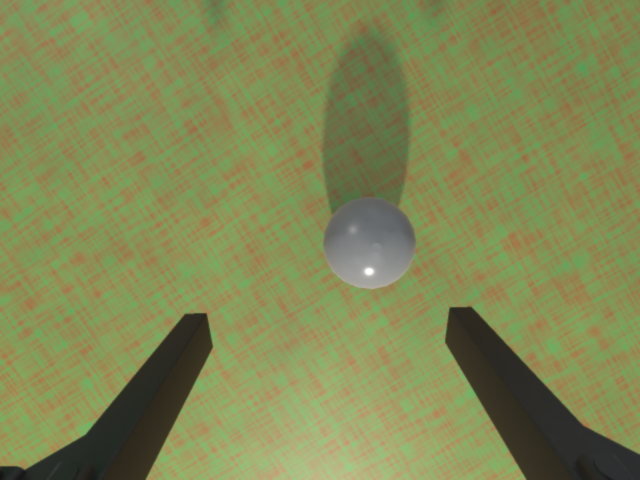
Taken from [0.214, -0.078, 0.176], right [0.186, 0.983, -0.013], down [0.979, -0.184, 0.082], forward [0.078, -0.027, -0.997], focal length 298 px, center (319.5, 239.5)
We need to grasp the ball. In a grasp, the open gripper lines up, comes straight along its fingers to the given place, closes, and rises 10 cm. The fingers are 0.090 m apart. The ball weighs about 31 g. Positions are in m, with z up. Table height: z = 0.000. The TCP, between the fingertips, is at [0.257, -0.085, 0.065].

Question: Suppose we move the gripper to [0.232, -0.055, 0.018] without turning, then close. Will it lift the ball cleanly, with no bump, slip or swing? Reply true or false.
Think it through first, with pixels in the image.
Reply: Open fingertips: [287, 242] and [458, 237]
Their height above the table: 0.018 m
Way in: clear.
The fingers overlap it by 0.028 m from their tips.
Width at the pads: 0.046 m
Once gripped, the pads press on it head-on.
Weight: about 31 g
Center of mass: [368, 242]
The pads can hold that.
Answer: true

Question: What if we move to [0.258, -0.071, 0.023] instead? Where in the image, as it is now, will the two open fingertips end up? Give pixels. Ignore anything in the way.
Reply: [266, 298] and [439, 294]

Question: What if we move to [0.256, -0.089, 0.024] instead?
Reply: [231, 300] and [404, 296]

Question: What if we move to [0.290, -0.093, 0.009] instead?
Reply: [245, 351] and [401, 348]

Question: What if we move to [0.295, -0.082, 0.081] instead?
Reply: [222, 457] and [490, 453]

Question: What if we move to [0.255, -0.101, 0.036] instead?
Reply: [199, 310] and [386, 305]

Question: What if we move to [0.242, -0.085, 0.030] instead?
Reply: [231, 275] and [412, 270]

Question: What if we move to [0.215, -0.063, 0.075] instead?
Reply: [235, 211] and [504, 204]

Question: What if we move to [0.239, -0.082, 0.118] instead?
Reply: [107, 347] and [555, 337]
